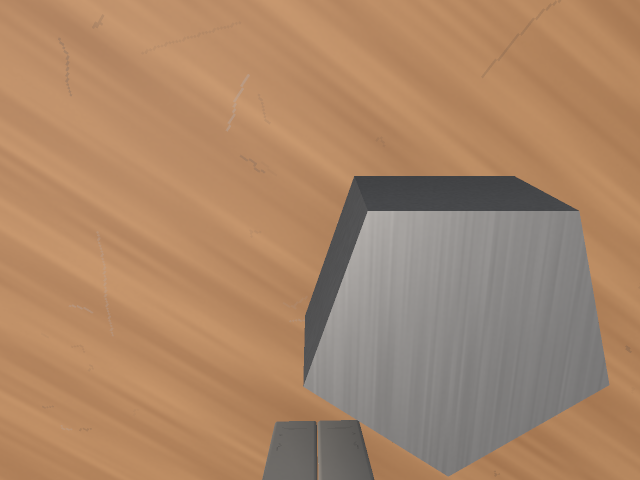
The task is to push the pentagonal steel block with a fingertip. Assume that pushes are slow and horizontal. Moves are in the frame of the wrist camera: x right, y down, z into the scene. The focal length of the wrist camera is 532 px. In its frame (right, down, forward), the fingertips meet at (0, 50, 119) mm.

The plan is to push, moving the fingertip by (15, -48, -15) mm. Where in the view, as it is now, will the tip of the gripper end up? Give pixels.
(394, 252)

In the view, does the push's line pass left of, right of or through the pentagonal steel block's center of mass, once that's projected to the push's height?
Left of it

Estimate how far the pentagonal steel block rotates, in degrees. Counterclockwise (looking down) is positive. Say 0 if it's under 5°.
-27

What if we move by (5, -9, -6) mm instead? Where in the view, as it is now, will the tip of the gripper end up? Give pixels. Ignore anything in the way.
(341, 431)
